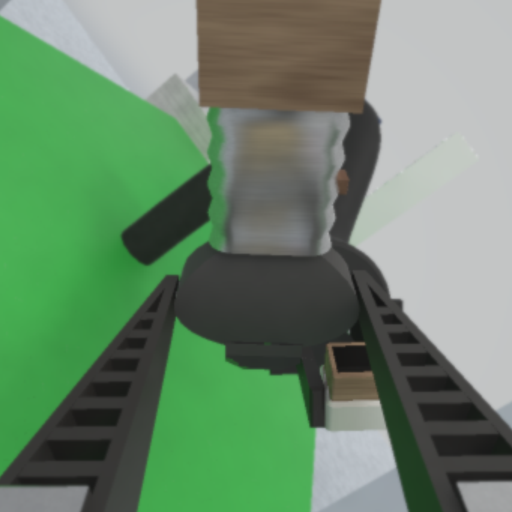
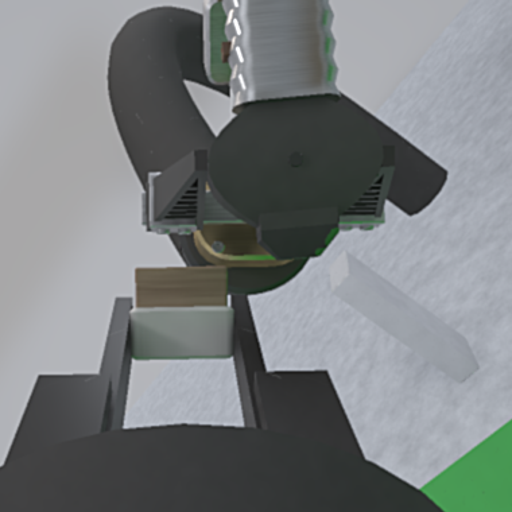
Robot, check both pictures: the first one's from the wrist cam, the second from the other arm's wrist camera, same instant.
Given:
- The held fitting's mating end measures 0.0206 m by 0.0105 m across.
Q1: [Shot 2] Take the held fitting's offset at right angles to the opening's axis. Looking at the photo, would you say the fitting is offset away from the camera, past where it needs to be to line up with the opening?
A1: Yes
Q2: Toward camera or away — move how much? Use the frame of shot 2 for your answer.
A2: 5.7 mm toward the camera.
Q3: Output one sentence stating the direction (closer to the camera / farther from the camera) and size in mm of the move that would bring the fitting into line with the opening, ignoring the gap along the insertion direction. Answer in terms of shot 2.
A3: Move it 5.7 mm closer to the camera.
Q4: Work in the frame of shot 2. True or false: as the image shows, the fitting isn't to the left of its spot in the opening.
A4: True
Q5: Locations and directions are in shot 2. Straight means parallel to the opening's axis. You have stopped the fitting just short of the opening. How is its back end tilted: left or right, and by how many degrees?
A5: Left, 4°
